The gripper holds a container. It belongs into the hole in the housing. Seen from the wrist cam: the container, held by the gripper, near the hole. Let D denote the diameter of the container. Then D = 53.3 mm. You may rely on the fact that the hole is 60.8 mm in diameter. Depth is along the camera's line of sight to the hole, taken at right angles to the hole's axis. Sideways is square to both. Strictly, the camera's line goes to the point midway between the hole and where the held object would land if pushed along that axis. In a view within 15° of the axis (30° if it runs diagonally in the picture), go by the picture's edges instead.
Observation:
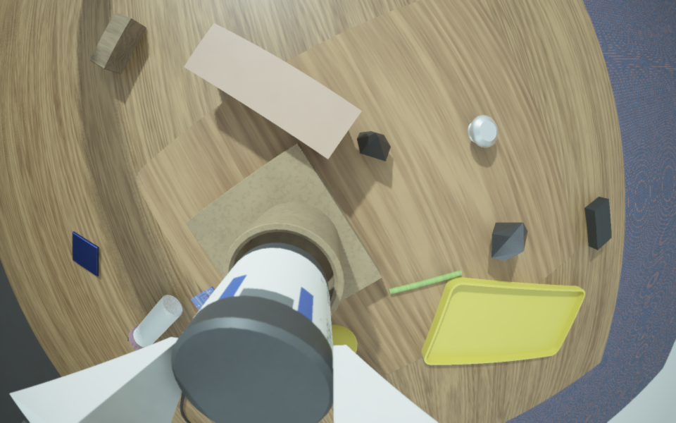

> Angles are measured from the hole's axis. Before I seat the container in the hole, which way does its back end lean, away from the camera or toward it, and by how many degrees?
Toward the camera, by 3 degrees.
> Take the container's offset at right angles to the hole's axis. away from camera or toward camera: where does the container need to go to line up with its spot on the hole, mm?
away from camera, 1.4 mm
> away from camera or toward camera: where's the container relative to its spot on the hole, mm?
toward camera, 1.4 mm
